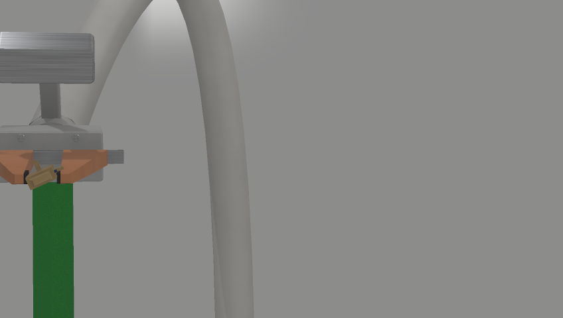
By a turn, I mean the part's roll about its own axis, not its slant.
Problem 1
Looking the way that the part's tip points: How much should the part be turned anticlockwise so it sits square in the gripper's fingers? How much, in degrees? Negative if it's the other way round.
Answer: +23.8
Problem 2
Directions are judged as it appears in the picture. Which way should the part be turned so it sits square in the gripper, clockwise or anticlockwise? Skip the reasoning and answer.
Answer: clockwise
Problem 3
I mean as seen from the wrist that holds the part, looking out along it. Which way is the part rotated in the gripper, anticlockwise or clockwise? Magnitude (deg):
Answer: clockwise, 23.8°
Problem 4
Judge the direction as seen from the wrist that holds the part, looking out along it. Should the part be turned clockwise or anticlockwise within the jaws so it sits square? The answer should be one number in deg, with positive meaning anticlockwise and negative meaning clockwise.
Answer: +23.8
